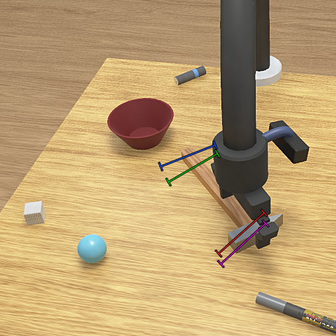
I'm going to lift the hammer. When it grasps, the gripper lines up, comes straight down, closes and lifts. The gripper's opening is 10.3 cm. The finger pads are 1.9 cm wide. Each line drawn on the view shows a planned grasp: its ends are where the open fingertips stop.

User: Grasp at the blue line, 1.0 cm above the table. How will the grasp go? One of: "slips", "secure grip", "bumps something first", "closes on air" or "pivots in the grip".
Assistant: pivots in the grip
